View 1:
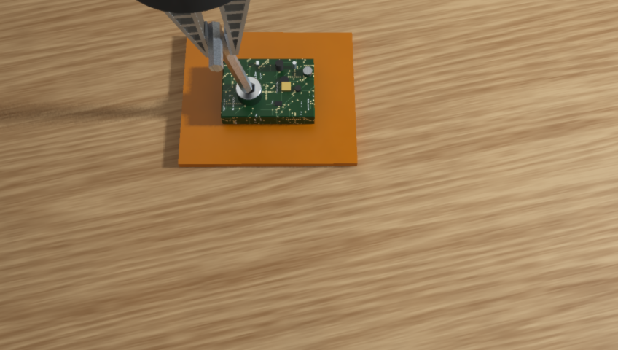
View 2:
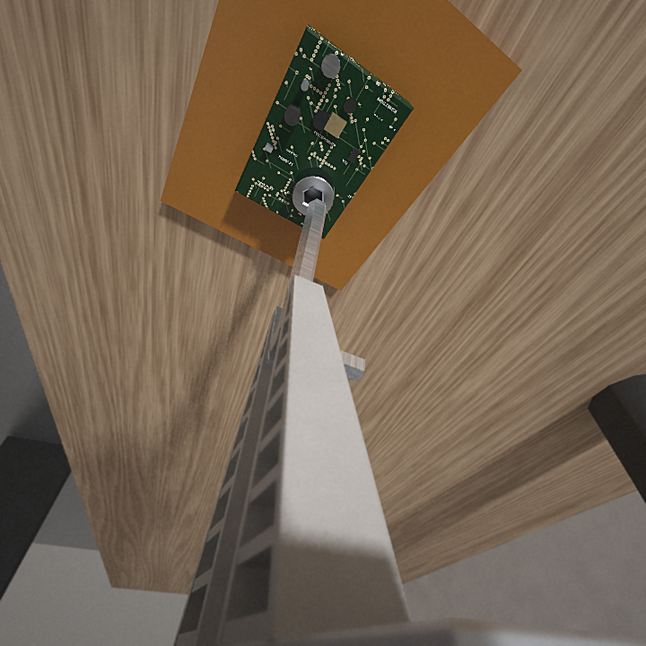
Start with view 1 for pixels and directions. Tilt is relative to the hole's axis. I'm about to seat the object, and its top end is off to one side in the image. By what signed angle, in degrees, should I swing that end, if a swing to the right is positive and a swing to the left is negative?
10°

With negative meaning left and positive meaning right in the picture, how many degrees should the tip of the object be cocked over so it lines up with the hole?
-10°

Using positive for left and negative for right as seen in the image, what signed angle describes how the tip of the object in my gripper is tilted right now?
-10°

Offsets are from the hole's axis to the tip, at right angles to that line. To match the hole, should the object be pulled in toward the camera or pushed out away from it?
Pushed out

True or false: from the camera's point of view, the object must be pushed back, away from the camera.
True

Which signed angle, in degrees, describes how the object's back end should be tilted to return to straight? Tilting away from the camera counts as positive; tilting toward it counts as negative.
-2°

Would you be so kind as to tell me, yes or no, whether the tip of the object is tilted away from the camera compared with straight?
No

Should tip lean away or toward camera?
away

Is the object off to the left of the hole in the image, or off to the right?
It's off to the left.
